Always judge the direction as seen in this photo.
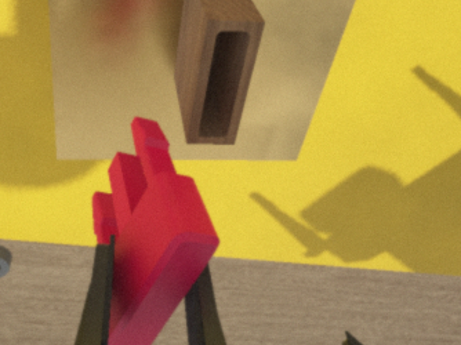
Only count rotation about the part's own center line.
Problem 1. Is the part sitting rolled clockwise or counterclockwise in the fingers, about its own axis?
clockwise
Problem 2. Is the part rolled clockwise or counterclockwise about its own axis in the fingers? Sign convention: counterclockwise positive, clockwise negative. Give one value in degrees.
-22
